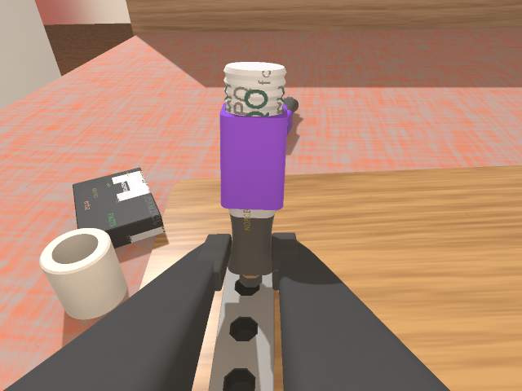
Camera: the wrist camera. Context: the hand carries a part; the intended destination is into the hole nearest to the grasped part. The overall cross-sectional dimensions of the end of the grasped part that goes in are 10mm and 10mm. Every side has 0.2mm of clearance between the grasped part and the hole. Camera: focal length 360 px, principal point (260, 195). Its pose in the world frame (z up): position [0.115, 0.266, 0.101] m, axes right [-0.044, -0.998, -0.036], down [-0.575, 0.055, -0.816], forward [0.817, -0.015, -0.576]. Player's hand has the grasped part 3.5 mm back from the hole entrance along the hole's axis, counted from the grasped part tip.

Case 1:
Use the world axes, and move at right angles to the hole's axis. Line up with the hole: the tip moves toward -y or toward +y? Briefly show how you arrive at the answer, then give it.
Move to the right ≈ -1.9 mm, along [0.05, -1.00, 0.00]
Move away from the viewer ≈ -0.3 mm, along [1.00, 0.05, 0.00]
y: -1.9 × -1.0 + -0.3 × 0.05 = 1.9 mm
Answer: +y
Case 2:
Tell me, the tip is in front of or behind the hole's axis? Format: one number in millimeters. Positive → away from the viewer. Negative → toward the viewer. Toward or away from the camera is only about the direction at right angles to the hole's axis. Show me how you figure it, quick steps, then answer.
Tip at (250, 279), hole at (247, 285)
Gap along the axis ≈ 3.5 mm
Pushed straight in, it lands at (251, 284)
Its miss has a component of 0.5 px away from the viewer
Scale that way ≈ 1.72 px/mm
Offset = 0.5 / 1.72 = 0.3 mm
Answer: 0.3
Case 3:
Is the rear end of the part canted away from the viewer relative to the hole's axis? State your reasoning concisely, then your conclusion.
Tip at (250, 279)
50 mm back along its center line: (252, 180)
If it were straight, that would be at (243, 186)
The difference has a component of 5.7 px away from the viewer
At about 1.48 px/mm, that's 5.7 / 1.48 = 3.9 mm
Its rear end leans asin(3.9 / 50) = 4° that way, so its tip points toward the viewer
Answer: Yes
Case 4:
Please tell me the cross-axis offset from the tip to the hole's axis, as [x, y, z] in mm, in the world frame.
[-0.4, 1.8, 0.0]
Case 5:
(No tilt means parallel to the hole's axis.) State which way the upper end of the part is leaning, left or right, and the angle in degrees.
Right, 4 degrees
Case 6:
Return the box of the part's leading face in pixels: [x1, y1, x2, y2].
[240, 272, 261, 287]
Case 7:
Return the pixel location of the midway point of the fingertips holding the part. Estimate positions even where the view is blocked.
(251, 241)
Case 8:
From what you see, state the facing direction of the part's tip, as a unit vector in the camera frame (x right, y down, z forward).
[-0.03, 0.86, 0.51]
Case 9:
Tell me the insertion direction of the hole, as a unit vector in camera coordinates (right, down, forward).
[0.04, 0.82, 0.58]
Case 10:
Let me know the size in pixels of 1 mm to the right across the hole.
2.2
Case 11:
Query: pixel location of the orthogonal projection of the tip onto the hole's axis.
(246, 280)
